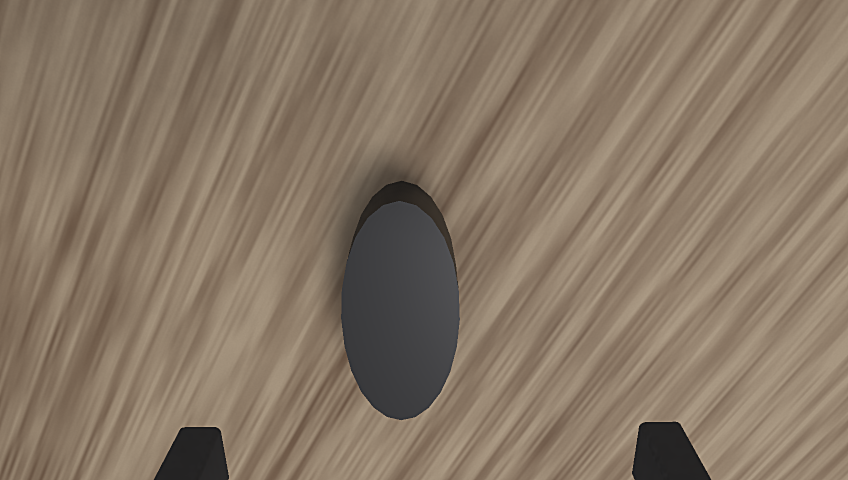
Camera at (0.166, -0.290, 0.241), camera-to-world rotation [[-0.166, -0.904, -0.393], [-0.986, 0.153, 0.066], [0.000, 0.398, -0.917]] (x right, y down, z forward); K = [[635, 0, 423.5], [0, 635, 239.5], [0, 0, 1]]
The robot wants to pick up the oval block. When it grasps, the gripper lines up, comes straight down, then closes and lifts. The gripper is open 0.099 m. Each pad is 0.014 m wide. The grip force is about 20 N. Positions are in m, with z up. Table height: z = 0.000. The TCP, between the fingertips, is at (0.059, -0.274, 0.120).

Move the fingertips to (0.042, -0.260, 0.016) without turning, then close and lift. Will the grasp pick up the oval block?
Yes

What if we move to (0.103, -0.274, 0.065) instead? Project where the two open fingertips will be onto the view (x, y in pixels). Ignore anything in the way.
(237, 207) and (573, 203)
